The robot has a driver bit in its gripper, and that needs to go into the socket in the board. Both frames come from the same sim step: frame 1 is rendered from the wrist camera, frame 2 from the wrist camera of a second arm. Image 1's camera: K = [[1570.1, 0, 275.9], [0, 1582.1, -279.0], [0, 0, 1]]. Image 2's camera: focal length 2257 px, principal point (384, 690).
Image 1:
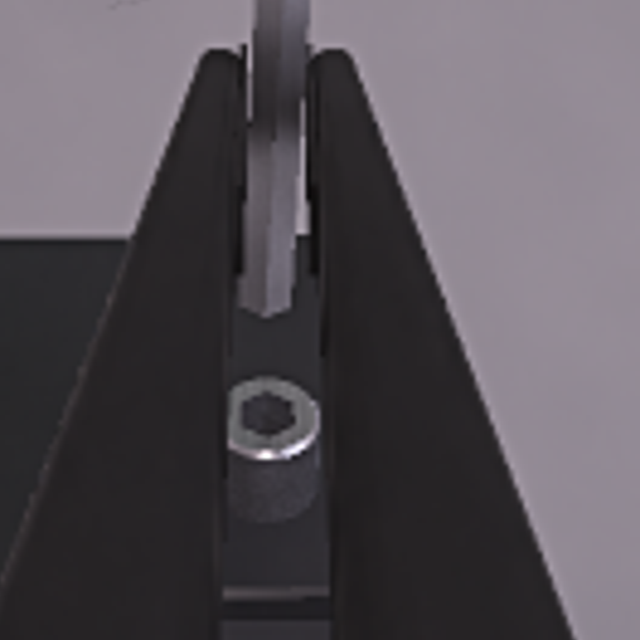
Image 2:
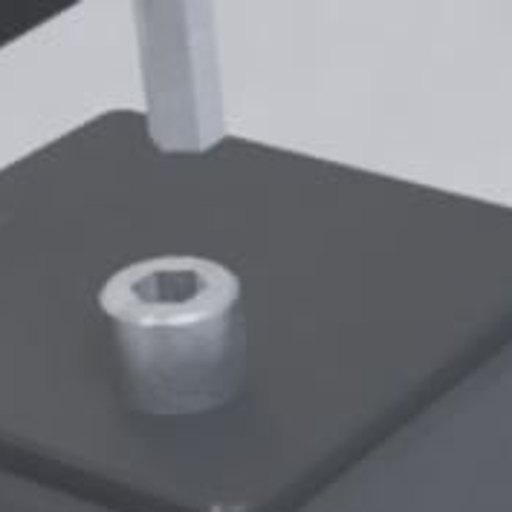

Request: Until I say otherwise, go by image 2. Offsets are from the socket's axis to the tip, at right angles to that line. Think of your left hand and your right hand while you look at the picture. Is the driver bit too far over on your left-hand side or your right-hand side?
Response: It's too far over on the right-hand side.

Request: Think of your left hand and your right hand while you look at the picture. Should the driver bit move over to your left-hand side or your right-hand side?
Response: It should move over to the left-hand side.

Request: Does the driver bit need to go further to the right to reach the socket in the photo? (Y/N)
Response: N

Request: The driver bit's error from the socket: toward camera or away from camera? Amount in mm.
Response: Away from camera, 3.0 mm.
